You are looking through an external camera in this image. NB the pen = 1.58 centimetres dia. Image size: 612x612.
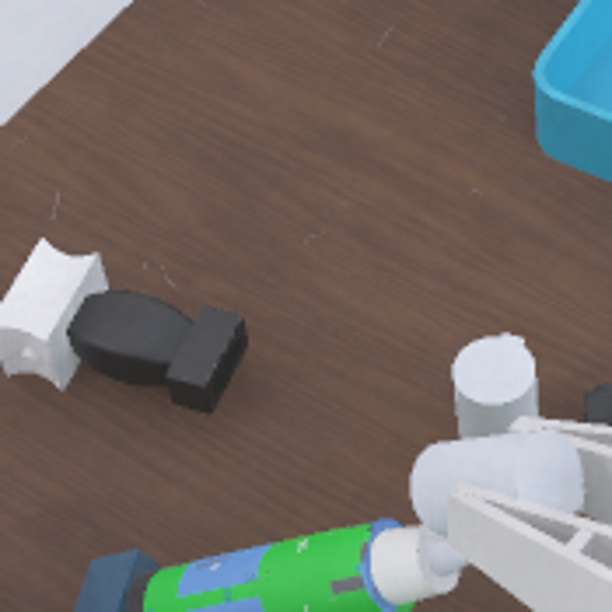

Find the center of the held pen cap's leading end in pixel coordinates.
(444, 489)
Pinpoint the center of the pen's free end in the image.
(469, 551)
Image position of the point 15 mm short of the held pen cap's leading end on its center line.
(496, 483)
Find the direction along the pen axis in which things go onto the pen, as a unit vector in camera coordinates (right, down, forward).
[-0.80, 0.19, 0.57]
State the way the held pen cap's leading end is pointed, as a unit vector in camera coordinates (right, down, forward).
[-0.71, 0.10, 0.69]
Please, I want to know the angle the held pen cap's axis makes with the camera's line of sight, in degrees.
44
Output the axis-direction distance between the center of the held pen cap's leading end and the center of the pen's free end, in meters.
0.002
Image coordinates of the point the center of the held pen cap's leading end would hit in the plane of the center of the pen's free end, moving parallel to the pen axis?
(437, 491)
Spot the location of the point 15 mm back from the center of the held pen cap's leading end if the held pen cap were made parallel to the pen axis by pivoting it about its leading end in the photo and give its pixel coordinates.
(503, 476)
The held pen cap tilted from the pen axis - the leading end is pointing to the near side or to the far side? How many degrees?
9 degrees to the far side
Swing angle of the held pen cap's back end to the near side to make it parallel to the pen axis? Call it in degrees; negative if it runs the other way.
-9
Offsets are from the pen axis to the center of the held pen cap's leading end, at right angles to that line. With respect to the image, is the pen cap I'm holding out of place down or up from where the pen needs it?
up
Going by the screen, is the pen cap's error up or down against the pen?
The error is up on the screen.
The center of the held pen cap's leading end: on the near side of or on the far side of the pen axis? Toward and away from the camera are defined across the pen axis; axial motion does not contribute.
Near side
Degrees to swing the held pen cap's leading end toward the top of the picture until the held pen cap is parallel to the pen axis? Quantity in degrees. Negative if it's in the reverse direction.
-4
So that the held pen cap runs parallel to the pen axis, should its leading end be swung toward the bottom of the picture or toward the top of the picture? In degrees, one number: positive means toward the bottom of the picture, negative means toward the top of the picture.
4
